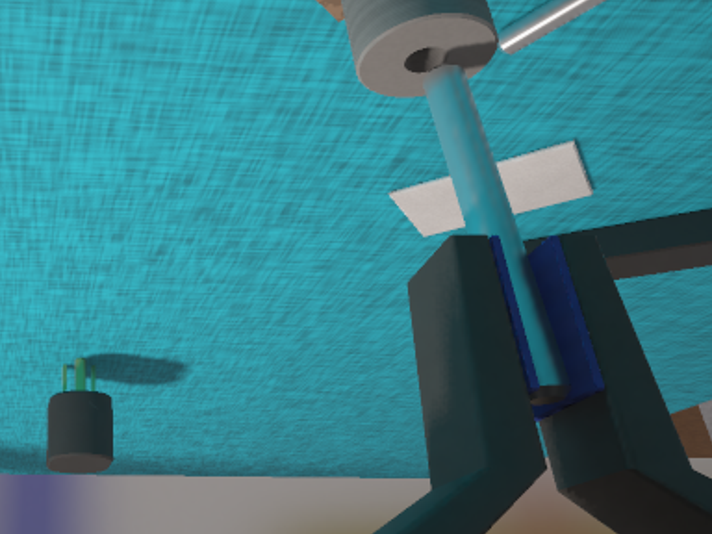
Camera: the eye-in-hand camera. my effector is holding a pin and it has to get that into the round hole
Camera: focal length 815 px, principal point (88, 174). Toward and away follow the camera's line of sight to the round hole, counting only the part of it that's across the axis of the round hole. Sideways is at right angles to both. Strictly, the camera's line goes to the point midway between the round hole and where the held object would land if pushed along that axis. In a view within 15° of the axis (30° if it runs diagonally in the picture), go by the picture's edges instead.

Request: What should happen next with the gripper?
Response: Move the pin 1.4 mm left and 0.9 mm to the near side. Then slide it straight in.
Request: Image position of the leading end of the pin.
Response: (441, 71)
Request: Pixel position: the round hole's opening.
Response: (426, 60)
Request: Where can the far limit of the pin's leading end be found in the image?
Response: (443, 78)
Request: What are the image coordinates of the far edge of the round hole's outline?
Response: (429, 71)
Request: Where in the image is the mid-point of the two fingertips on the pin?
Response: (495, 261)
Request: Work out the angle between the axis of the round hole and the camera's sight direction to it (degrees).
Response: 55 degrees
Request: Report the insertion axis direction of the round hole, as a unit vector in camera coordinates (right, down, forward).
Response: [0.00, -0.87, 0.50]
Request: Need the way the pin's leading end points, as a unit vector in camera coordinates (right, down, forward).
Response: [-0.03, -0.86, 0.51]
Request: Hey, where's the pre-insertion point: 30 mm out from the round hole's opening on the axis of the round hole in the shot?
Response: (482, 270)
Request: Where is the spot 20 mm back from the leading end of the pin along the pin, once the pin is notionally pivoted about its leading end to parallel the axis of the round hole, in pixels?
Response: (479, 207)
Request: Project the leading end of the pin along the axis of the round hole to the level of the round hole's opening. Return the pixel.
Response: (438, 60)
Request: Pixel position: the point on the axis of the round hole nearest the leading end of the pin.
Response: (429, 71)
